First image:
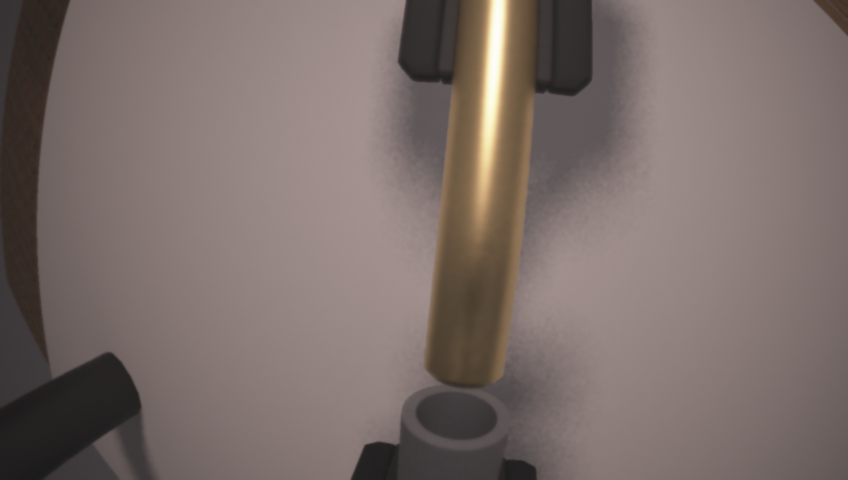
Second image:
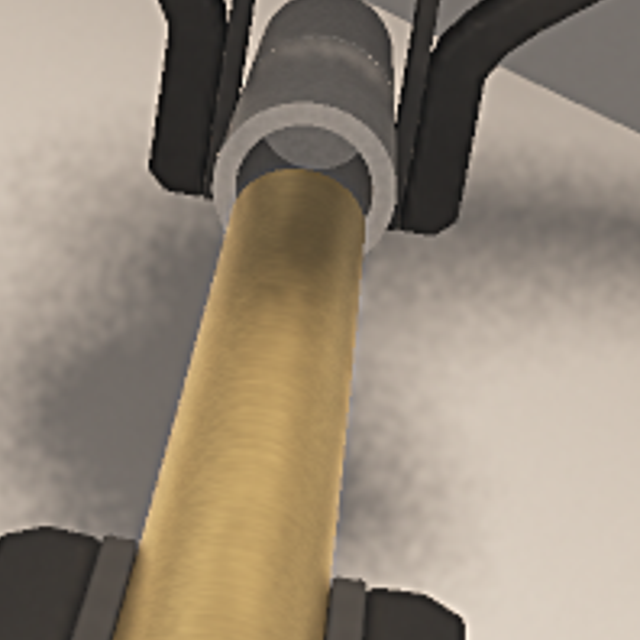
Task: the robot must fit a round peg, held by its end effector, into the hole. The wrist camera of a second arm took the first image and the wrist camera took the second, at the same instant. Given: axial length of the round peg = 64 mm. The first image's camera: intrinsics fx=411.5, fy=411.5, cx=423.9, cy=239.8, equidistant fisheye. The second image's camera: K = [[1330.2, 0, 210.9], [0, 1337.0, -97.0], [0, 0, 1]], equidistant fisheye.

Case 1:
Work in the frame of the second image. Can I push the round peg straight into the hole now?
Not yet. Swing the round peg's tail end 9° to the near side, pivoting on its tip. Then push it straight in.
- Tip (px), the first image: [462, 375]
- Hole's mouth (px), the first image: [456, 414]
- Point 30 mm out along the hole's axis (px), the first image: [480, 228]
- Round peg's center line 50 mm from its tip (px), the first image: [496, 45]
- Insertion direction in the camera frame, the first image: [-0.08, 0.97, 0.22]
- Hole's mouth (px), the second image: [303, 190]
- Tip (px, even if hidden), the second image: [298, 221]
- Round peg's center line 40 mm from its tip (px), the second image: [241, 530]
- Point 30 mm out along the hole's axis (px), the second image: [279, 332]
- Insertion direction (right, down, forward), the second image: [0.13, -0.14, 0.98]
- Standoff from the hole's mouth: 7.2 mm
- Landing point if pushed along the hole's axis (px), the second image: [303, 192]
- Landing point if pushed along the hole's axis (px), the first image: [456, 413]
